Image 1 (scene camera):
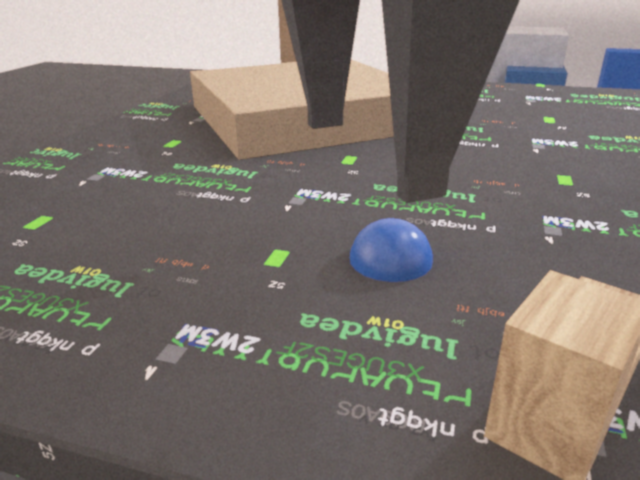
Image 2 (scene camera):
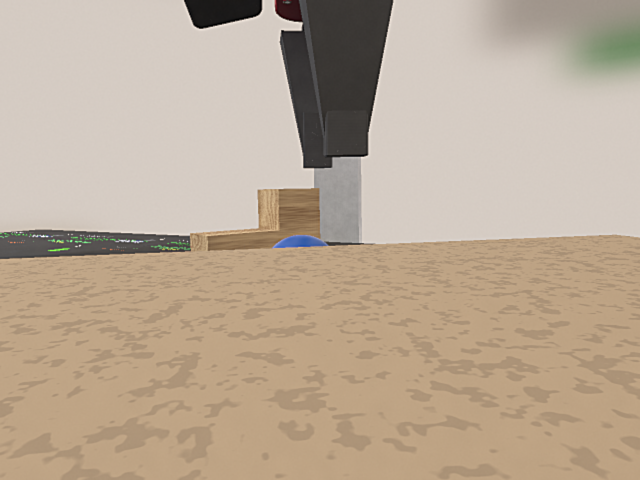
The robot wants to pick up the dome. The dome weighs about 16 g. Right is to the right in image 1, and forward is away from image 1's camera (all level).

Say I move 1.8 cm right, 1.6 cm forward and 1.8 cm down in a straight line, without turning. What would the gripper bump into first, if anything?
Nothing
